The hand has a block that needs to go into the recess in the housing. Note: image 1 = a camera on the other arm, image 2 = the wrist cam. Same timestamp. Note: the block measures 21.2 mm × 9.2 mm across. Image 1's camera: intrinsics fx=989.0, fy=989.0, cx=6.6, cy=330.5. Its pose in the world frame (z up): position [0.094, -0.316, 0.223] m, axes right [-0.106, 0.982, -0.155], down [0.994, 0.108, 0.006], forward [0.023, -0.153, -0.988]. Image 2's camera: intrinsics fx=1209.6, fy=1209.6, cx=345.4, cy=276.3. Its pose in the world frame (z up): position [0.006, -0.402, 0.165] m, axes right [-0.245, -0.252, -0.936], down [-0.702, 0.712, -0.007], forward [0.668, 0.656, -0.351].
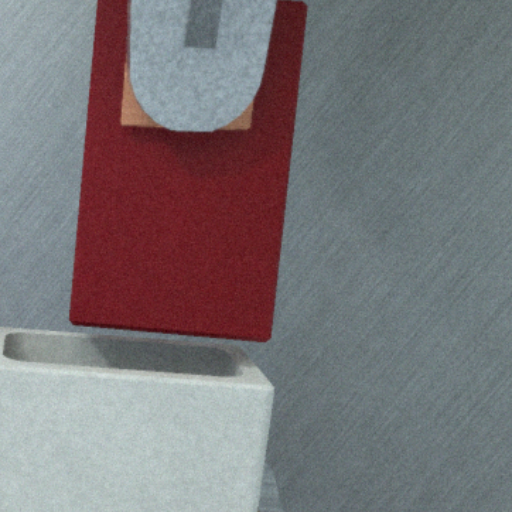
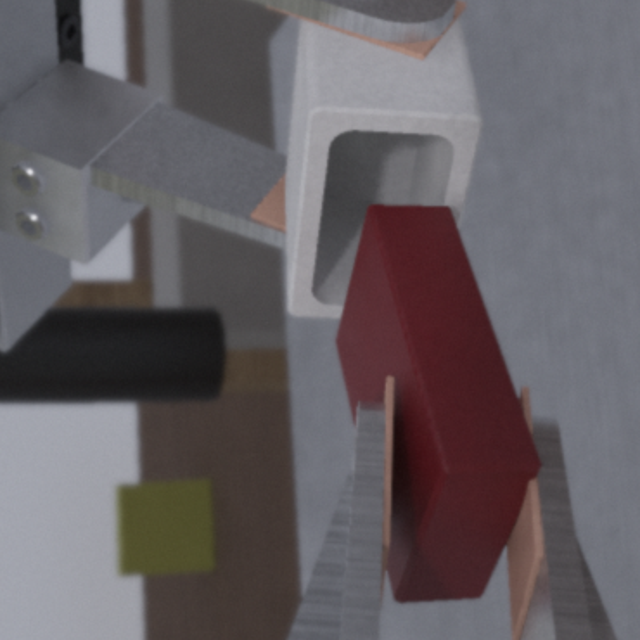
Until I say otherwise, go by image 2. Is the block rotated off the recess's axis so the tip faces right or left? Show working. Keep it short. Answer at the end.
Tip at (389, 275)
30 mm back along its center line: (452, 496)
If it were straight, that would be at (414, 496)
The difference has a component of 38.5 px right
At about 10.76 px/mm, that's 38.5 / 10.76 = 3.6 mm
Its rear end leans asin(3.6 / 30) = 7° that way, so its tip points left
=> left
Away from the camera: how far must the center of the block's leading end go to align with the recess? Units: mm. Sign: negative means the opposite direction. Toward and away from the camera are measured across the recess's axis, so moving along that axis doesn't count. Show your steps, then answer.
Image 2: tip at (389, 275), recess at (379, 225)
Image 1: tip at (165, 330), recess at (119, 353)
Let g be the gap along the axis, d the offset away from image 2's camera, and s the offset to the right in image 2
s ≈ 0.5 mm
In image 2 it looks 5.6 mm out along the axis: 0.66 g + 0.75 d = 5.6
In image 1 it looks 3.0 mm out along the axis: 0.97 g + 0.07 d + 0.22 s = 3.0
Solving: g = 2.6 mm, d = 5.2 mm
=> -5.2
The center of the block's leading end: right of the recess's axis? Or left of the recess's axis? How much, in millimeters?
right, 0.5 mm
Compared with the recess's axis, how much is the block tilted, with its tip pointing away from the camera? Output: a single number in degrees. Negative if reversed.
-2
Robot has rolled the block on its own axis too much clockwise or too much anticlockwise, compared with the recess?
clockwise
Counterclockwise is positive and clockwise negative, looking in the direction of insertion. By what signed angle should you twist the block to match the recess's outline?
+4°
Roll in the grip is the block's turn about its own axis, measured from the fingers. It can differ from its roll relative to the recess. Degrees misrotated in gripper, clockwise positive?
+7°
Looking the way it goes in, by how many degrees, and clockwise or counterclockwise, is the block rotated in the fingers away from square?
It's rotated 7° clockwise away from square.
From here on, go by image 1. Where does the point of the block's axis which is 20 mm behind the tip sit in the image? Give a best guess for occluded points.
(184, 145)
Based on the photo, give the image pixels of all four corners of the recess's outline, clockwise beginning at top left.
(5, 331), (224, 347), (248, 378), (1, 359)
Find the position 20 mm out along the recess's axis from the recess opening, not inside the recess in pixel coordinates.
(138, 167)
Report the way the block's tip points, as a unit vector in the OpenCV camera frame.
[-0.08, 0.99, 0.10]
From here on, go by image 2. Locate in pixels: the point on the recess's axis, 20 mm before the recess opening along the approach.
(393, 359)
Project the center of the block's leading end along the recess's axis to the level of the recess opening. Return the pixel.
(387, 259)
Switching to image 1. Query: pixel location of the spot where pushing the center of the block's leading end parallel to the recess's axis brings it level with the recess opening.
(163, 353)
